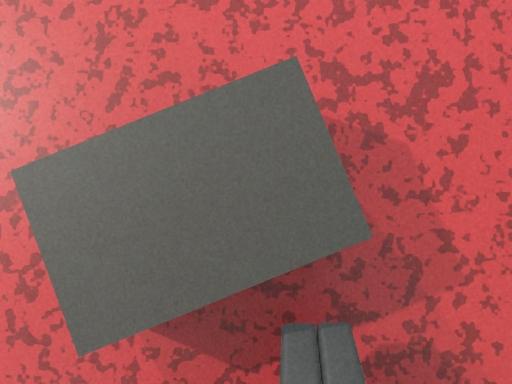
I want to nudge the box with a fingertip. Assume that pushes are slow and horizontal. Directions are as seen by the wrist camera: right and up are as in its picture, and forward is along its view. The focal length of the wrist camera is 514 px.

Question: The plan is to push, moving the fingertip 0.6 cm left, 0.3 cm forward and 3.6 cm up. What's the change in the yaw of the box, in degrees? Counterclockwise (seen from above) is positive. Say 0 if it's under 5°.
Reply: 33

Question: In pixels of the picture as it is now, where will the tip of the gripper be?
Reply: (284, 190)

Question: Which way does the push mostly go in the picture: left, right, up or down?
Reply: up

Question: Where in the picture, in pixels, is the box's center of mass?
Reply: (201, 208)

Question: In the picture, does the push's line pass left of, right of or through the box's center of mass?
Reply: Right of it
